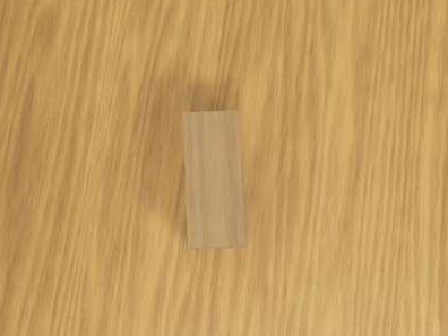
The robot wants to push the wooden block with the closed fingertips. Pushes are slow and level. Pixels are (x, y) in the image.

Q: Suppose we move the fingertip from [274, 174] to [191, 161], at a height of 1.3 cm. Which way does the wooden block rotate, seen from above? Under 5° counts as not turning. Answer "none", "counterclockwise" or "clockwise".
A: counterclockwise
